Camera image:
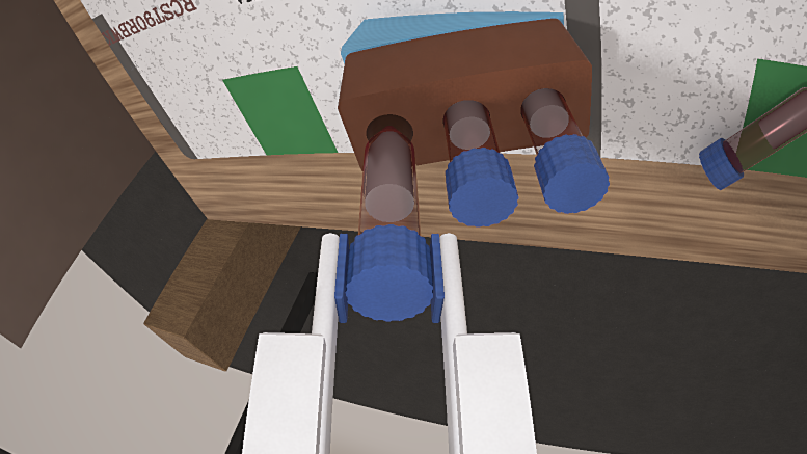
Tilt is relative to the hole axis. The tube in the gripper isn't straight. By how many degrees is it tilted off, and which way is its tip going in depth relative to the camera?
7°, tip away from the camera

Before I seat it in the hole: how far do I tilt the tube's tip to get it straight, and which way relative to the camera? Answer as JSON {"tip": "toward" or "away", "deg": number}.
{"tip": "toward", "deg": 7}

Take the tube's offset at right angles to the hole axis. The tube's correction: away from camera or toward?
Away from the camera.
